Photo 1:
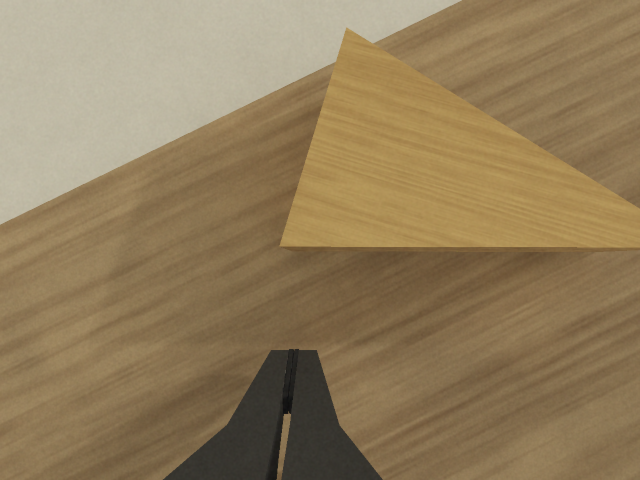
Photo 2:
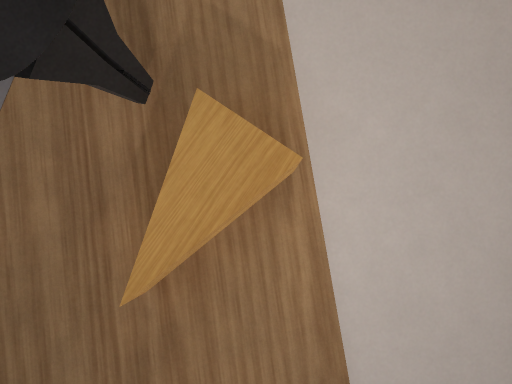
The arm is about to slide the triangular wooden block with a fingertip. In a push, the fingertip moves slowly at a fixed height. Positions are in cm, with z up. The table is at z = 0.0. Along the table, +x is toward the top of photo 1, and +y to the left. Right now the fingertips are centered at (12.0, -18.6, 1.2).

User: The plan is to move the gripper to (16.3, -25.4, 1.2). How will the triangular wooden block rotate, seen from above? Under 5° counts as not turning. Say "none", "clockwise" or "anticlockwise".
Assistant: anticlockwise
